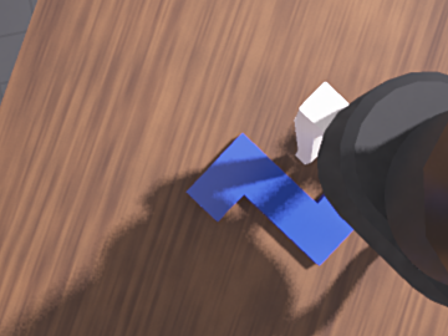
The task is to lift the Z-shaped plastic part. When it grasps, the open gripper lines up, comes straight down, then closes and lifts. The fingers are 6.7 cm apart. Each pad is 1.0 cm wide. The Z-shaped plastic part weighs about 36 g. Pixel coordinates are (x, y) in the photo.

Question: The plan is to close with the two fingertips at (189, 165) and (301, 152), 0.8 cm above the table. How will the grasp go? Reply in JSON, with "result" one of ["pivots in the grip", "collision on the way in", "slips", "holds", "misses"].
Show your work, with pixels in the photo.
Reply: Way in: clear.
The fingers overlap it by 0.4 cm from their tips.
They meet a corner or a slope.
That's too steep for friction to hold.
Answer: {"result": "slips"}
